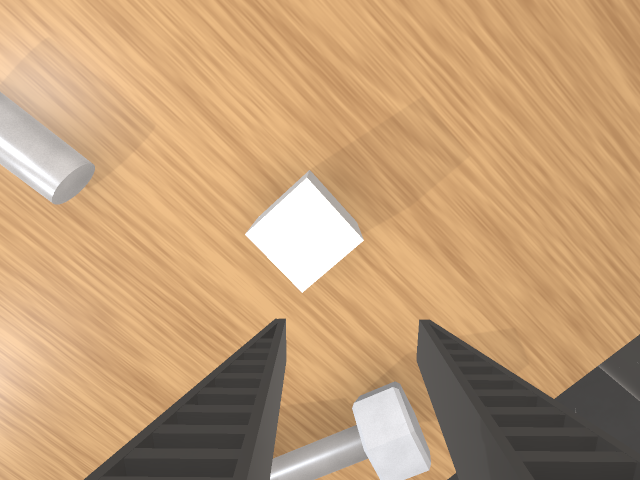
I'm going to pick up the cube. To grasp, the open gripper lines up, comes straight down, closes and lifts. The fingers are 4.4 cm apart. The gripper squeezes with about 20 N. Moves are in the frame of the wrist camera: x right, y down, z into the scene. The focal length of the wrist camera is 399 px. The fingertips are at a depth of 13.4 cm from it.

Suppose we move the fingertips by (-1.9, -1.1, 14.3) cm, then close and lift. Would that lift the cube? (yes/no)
no

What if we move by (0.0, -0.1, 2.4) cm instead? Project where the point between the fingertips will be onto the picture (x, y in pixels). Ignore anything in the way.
(346, 322)
